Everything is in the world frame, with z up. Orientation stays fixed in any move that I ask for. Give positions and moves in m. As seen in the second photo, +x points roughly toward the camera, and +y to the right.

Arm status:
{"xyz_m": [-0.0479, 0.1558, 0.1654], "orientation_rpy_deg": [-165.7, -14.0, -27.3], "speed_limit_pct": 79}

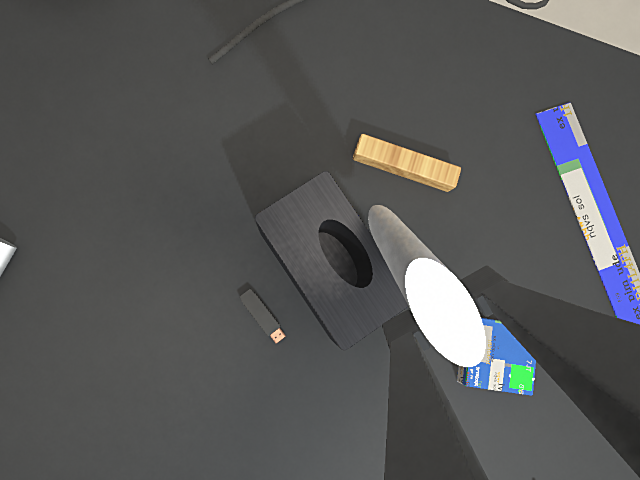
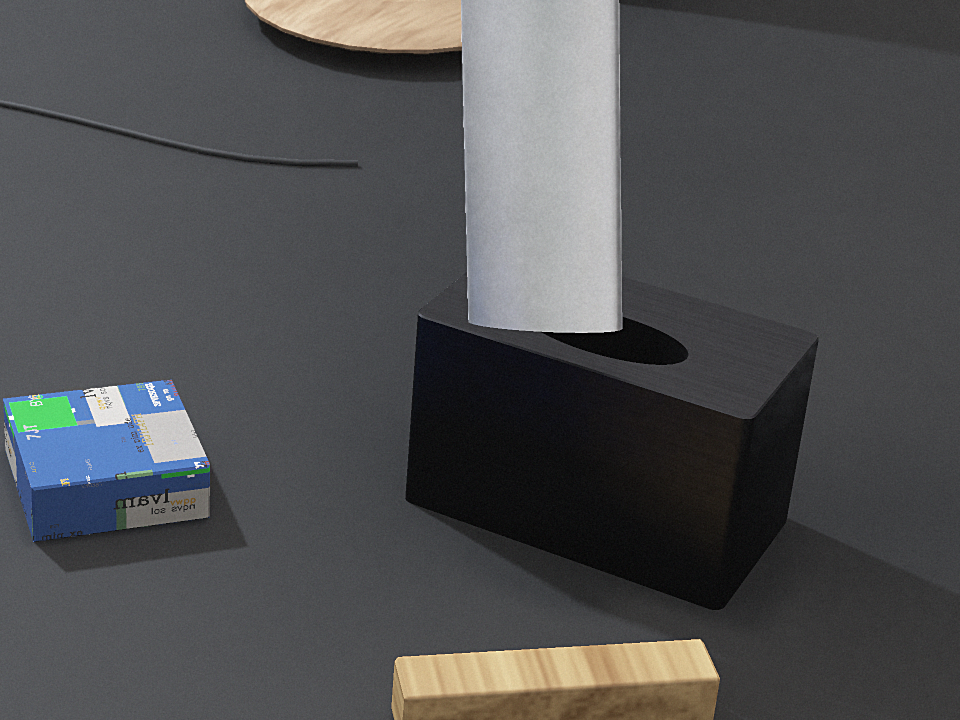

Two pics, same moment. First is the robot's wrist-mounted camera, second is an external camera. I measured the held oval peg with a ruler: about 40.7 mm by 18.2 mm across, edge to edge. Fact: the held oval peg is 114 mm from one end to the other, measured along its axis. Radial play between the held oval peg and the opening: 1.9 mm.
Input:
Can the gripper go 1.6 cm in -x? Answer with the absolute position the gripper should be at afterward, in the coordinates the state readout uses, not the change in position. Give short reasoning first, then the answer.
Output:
Now at [-0.0479, 0.1558, 0.1654]
Move by [-0.0160, 0.0000, 0.0000]
x: -0.0479 - 0.0160 = -0.0639
y: 0.1558 + 0.0000 = 0.1558
z: 0.1654 + 0.0000 = 0.1654
Final answer: [-0.0639, 0.1558, 0.1654]
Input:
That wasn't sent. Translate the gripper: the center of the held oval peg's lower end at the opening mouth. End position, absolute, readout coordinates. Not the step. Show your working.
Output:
Now at [-0.0479, 0.1558, 0.1654]
Move by [-0.0197, 0.0160, -0.0115]
x: -0.0479 - 0.0197 = -0.0676
y: 0.1558 + 0.0160 = 0.1718
z: 0.1654 - 0.0115 = 0.1539
Final answer: [-0.0676, 0.1718, 0.1539]
